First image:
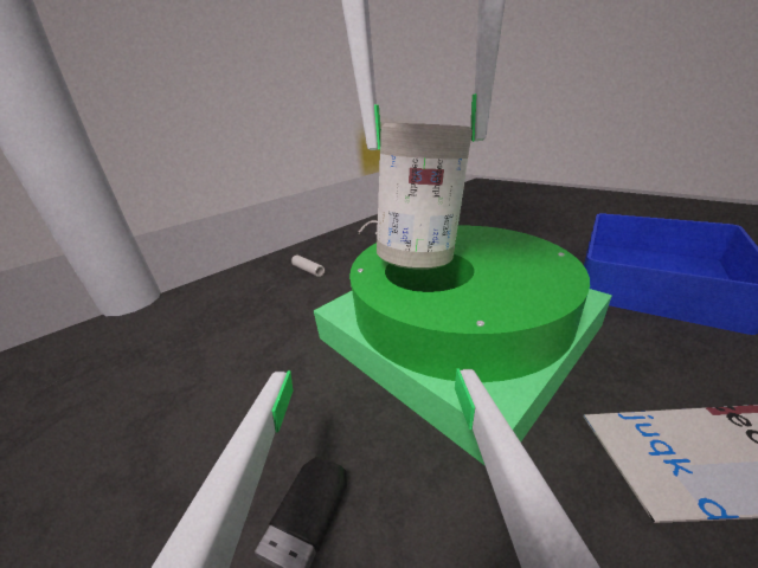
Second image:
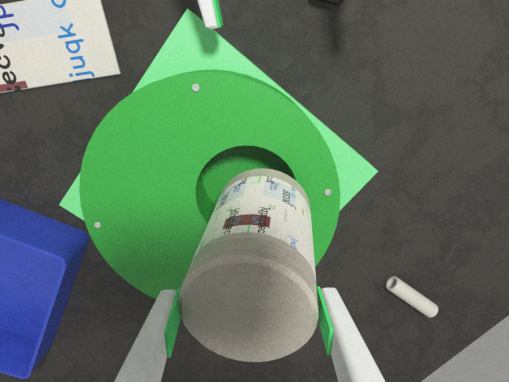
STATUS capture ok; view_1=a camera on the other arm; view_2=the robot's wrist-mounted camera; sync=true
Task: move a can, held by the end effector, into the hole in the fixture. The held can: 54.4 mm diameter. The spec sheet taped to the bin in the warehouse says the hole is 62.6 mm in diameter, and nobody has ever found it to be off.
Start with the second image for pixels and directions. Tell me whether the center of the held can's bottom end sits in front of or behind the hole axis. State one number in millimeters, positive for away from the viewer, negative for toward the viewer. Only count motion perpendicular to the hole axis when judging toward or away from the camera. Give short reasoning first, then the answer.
The second image: leading end at (263, 209), hole at (246, 195)
The first image: leading end at (414, 255), hole at (428, 269)
Let g be the gap along the axis, d the offset away from the second image's camera, and s the offset to the right in the second image
s ≈ 10.1 mm
In the second image it looks 8.0 mm out along the axis: 0.38 g + 0.92 d - 0.06 s = 8.0
In the first image it looks 10.1 mm out along the axis: 0.89 g + 0.46 d - 0.01 s = 10.1
Solving: g = 8.4 mm, d = 5.9 mm
=> 5.9
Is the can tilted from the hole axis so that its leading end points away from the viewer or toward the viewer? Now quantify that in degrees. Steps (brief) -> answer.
If it were straight, the can would be seen about 25° from end-on
It's seen about 29° from end-on
Its back end leans 29 - 25 = 4° away from the viewer, so its leading end points toward the viewer
=> 4 degrees toward
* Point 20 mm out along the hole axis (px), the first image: (428, 243)
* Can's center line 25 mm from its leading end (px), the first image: (417, 221)
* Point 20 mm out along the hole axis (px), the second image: (246, 209)
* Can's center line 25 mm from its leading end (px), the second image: (260, 232)
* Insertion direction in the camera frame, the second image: [-0.01, -0.37, 0.93]
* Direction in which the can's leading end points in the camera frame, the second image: [0.10, -0.44, 0.89]
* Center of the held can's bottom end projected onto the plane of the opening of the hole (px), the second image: (263, 203)
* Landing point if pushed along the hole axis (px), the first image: (414, 265)
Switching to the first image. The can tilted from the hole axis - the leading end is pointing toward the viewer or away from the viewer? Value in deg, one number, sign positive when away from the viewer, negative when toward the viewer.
-4
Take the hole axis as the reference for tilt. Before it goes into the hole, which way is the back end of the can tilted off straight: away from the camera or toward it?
The back end is tilted 4° away from the camera.
